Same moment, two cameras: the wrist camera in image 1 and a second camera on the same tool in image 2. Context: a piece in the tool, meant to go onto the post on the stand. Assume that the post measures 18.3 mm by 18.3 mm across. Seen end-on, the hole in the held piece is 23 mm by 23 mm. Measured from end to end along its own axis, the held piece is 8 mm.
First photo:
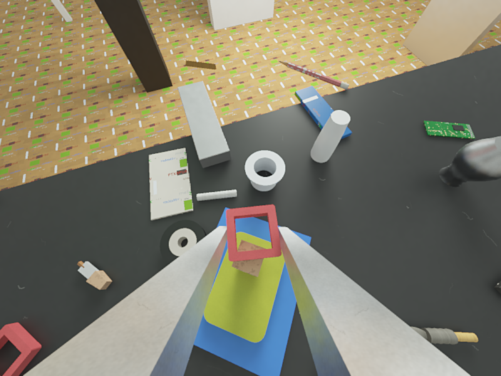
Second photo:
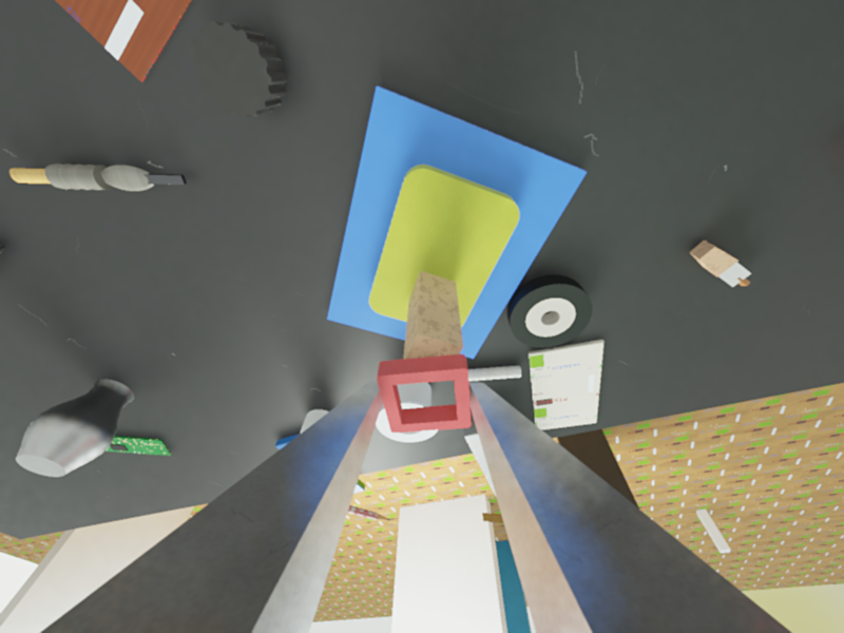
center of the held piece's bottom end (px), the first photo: [252, 233]
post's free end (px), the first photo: [249, 257]
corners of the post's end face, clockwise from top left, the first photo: [241, 239], [266, 248], [257, 276], [231, 266]
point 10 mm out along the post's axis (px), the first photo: [249, 256]
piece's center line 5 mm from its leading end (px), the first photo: [252, 232]
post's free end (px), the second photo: [432, 357]
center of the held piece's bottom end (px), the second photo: [426, 387]
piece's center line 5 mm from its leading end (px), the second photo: [426, 397]
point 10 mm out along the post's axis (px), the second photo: [432, 376]
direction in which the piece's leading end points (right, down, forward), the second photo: [0.00, -0.56, 0.83]
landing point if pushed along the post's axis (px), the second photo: [426, 384]
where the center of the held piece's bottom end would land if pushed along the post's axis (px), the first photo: [252, 234]
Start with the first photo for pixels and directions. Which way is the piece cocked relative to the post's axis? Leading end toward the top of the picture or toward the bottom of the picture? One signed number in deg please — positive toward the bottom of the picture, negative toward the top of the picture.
-3
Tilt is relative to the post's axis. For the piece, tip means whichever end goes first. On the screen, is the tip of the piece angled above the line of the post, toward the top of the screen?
Yes
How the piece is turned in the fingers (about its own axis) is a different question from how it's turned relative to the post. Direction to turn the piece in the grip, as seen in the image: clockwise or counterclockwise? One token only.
clockwise
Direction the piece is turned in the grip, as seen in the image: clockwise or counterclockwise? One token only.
counterclockwise
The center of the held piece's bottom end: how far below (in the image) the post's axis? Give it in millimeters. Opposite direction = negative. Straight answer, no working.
-15
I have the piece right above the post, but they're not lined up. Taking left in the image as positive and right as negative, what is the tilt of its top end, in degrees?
2°
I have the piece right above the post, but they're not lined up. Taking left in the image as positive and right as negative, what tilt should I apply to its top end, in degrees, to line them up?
-2°
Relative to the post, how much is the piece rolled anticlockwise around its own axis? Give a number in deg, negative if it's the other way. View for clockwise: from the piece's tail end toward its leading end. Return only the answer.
+25
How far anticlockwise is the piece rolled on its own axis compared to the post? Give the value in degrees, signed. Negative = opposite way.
+25
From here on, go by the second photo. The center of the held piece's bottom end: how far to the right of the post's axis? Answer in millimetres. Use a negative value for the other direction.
-2
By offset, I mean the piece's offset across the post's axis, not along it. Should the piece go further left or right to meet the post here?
right
